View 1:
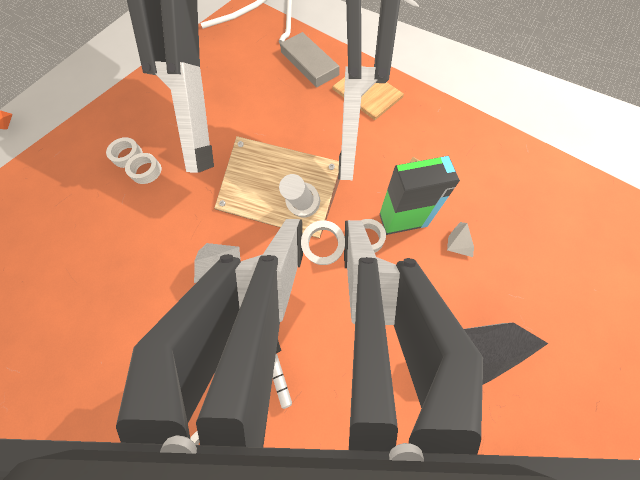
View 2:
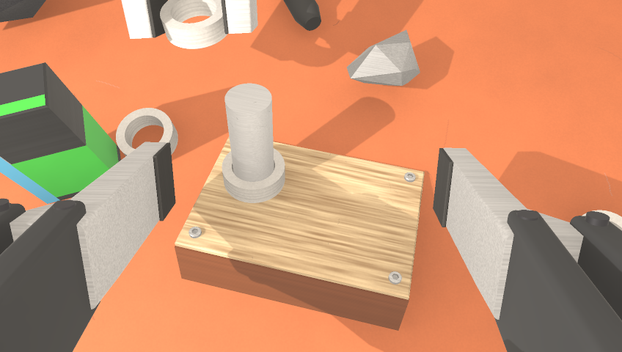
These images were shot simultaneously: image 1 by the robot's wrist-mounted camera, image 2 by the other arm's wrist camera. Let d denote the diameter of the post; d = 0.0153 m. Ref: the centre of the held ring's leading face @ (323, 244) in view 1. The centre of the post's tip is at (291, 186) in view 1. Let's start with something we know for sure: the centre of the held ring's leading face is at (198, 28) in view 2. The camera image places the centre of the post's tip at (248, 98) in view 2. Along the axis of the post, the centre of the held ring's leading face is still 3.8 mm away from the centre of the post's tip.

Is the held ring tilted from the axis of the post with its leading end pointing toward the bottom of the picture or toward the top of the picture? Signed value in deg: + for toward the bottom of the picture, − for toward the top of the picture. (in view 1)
+3

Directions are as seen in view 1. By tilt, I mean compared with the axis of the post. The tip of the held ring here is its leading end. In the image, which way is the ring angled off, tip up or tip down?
Tip down

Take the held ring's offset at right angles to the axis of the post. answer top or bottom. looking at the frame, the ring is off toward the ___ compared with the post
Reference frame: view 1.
bottom

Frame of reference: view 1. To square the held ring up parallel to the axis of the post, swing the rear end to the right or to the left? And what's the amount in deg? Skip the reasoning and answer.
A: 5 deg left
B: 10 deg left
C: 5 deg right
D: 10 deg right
A

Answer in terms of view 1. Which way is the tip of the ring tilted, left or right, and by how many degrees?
Left, 5 degrees
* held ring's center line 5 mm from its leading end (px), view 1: (323, 242)
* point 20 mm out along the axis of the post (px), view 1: (283, 176)
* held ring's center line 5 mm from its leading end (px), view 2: (195, 17)
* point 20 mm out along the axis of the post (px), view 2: (244, 45)
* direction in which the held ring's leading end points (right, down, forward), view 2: [0.04, 0.61, 0.79]
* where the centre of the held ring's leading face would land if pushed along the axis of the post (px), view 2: (200, 38)
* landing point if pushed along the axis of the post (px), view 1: (324, 244)

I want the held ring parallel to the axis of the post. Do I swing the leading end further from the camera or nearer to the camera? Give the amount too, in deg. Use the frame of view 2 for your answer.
nearer, 3 deg

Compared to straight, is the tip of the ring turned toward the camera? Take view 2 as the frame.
No
